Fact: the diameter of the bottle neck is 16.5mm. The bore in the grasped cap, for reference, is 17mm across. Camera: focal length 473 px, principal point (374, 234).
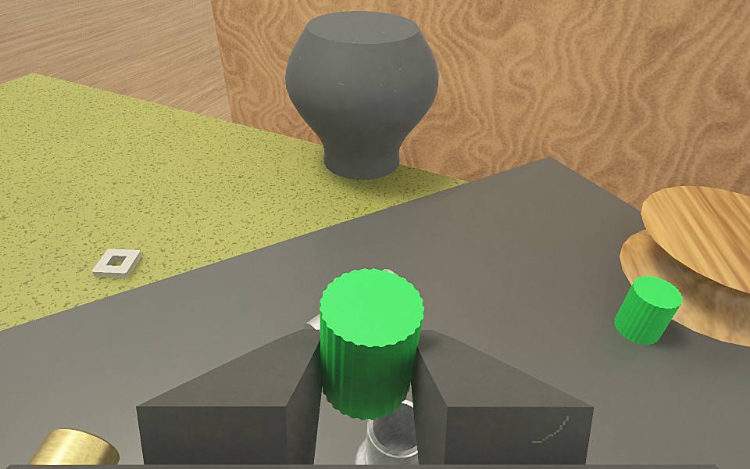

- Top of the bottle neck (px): (398, 425)
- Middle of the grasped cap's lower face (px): (365, 378)
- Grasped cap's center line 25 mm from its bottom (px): (372, 306)
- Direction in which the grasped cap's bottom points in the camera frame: [-0.06, 0.77, 0.63]
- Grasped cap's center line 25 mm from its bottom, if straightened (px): (367, 305)
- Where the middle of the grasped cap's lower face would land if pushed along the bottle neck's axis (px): (364, 425)
